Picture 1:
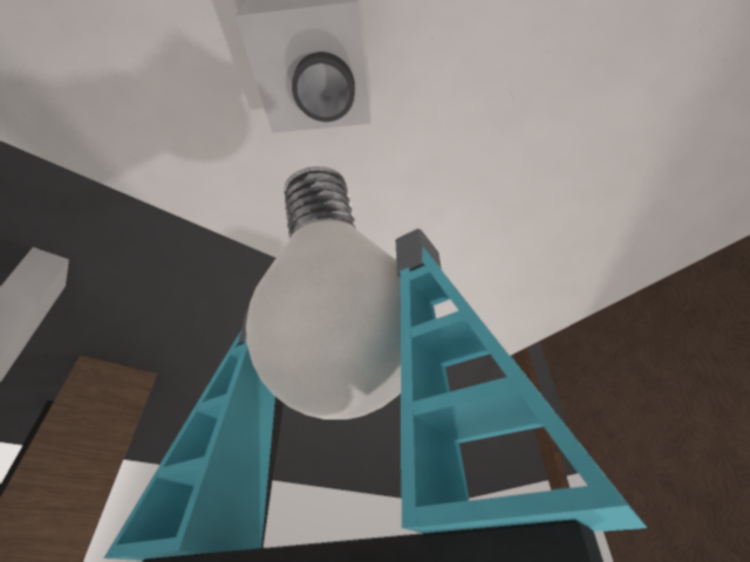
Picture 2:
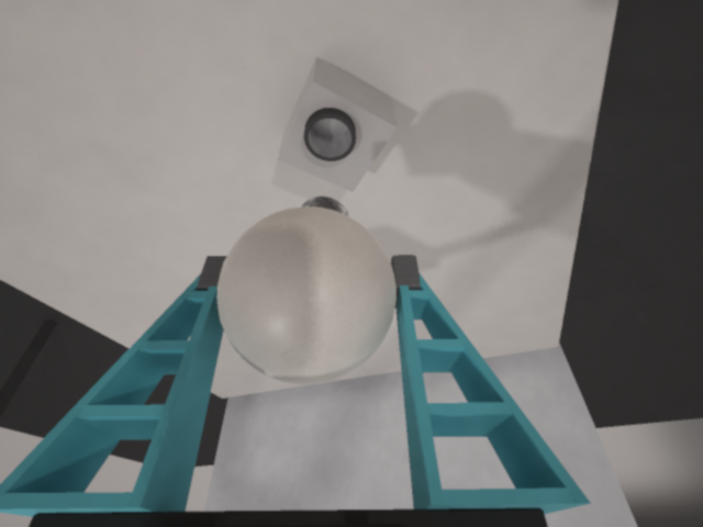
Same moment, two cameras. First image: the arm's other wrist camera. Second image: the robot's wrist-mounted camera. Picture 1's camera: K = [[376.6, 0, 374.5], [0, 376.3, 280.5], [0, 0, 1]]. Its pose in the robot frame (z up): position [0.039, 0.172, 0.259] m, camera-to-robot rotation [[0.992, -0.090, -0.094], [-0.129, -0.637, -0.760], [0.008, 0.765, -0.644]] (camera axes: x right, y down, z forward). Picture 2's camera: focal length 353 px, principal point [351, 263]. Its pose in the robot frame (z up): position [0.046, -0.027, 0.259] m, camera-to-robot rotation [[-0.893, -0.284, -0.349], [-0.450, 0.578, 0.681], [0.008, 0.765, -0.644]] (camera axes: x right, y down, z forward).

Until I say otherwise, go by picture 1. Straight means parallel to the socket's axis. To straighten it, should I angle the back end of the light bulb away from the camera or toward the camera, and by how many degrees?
Toward the camera, 11 degrees
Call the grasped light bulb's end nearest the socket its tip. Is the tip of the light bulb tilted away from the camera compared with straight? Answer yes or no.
no
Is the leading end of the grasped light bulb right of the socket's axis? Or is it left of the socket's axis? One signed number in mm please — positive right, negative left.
3.5
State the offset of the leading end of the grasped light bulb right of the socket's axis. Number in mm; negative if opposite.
3.5
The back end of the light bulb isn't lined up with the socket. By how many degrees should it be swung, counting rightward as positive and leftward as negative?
-14°
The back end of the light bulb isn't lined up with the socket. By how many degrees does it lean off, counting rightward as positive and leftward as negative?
+14°
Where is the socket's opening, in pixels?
[323, 91]
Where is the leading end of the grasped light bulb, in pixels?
[315, 187]
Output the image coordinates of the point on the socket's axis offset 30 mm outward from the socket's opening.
[318, 119]
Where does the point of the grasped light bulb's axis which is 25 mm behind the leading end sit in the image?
[324, 238]
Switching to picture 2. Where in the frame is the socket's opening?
[330, 138]
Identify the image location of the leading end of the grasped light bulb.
[323, 219]
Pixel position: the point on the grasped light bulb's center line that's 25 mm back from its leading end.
[318, 244]
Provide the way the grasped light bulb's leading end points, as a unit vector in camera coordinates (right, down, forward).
[0.01, -0.53, 0.85]
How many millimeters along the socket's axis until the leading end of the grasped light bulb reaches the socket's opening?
80.3 mm
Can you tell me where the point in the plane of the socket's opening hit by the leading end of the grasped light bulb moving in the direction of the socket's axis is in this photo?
[328, 133]
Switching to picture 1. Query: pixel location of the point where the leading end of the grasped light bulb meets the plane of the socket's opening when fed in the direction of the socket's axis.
[329, 97]
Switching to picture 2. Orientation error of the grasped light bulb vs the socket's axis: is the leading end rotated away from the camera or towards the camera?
Away
